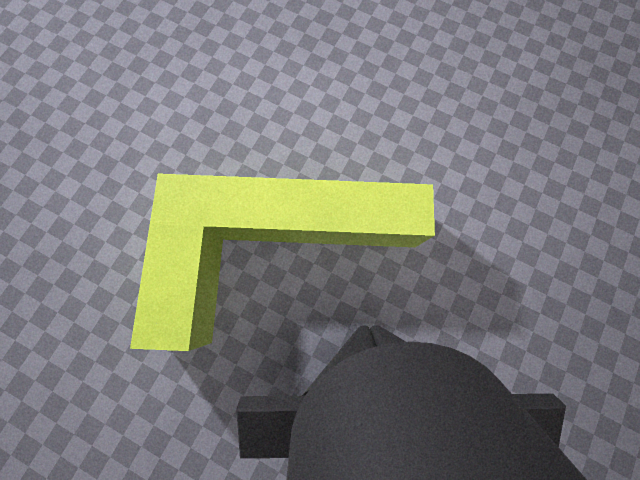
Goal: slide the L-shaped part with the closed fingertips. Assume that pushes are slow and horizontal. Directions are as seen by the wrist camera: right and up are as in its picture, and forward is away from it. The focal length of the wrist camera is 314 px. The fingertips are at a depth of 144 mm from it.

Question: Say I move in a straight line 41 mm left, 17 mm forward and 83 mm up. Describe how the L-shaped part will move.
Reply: It slides, and turns counterclockwise by about 40° (seen from above).

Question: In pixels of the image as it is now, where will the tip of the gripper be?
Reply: (285, 163)

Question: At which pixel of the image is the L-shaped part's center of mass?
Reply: (263, 234)

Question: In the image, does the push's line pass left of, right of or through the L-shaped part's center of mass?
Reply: Right of it

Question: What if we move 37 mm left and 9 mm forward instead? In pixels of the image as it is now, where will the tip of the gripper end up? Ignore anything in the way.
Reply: (290, 329)
